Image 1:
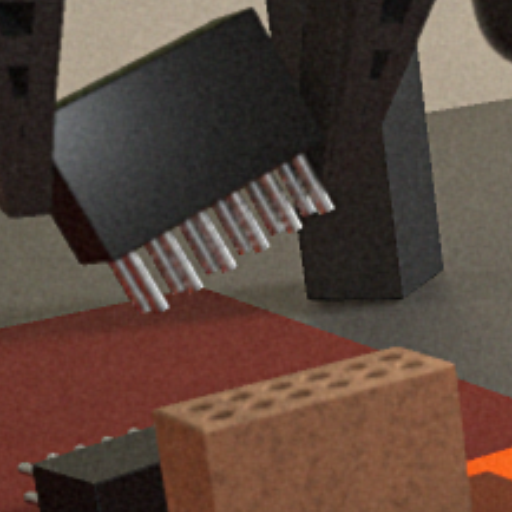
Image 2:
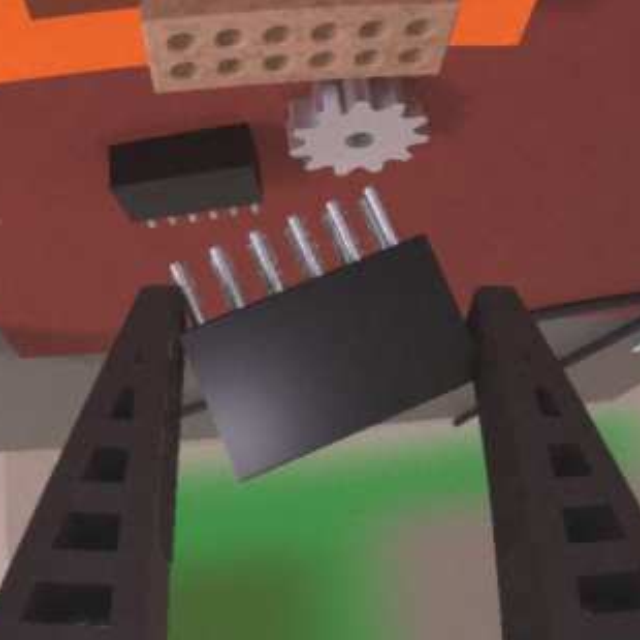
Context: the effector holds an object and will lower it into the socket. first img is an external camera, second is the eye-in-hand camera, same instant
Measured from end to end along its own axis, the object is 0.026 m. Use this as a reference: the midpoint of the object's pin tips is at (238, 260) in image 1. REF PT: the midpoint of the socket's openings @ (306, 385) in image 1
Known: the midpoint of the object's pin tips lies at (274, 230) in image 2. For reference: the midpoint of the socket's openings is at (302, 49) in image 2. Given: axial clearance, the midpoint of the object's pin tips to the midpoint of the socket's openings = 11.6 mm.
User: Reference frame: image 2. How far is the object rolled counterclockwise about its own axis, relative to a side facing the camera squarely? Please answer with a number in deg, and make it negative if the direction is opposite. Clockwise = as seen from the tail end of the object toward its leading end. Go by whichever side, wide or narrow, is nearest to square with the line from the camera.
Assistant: -9

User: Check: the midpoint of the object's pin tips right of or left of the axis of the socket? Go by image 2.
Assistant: Left

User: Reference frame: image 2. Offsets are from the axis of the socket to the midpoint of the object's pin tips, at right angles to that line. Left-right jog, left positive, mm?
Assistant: -5.7 mm

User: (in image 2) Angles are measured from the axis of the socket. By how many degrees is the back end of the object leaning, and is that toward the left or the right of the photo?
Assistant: 17°, toward the right.

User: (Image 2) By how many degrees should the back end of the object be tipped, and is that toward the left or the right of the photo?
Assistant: 17°, toward the left.

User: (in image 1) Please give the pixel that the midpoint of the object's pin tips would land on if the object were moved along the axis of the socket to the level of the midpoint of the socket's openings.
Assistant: (251, 348)

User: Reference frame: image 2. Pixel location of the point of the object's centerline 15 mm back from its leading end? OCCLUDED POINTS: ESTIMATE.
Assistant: (322, 342)

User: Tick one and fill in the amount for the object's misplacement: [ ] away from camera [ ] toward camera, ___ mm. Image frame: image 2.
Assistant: Away from camera, 20.6 mm

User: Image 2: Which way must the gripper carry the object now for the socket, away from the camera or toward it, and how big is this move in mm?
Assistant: Toward the camera, 20.6 mm.

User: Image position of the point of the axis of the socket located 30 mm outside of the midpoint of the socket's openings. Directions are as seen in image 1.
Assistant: (271, 132)

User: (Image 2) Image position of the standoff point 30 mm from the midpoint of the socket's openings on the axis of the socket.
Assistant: (337, 311)

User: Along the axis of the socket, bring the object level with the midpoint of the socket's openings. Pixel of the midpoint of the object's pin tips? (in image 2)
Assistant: (265, 150)

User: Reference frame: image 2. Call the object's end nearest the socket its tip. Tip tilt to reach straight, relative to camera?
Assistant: 12° away from the camera.

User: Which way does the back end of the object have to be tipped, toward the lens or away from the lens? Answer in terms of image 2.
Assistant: Toward the lens

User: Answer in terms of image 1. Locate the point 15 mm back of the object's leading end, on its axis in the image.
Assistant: (177, 152)

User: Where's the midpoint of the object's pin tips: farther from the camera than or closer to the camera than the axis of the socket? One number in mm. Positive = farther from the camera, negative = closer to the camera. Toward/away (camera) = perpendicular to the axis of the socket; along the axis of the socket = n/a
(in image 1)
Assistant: 20.5

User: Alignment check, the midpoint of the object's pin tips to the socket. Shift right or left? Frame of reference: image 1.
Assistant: Right

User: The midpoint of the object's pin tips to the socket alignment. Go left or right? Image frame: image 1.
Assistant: Right
